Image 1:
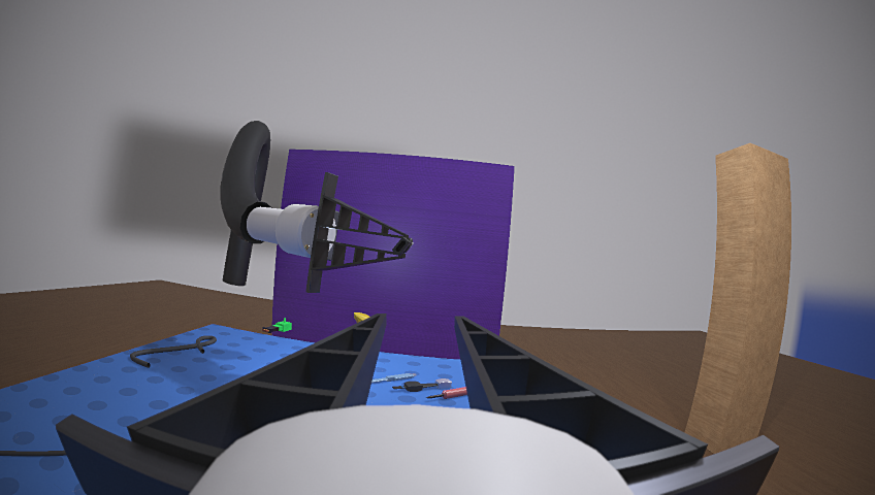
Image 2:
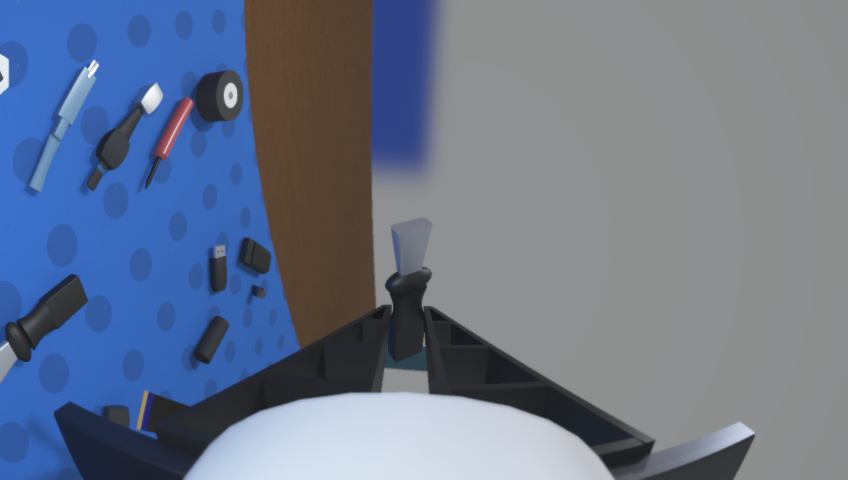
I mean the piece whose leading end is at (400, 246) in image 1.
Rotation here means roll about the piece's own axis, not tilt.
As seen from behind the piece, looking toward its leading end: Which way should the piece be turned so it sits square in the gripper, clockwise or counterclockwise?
clockwise
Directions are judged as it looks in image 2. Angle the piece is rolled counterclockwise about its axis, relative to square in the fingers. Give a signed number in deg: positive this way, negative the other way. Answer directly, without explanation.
30.3
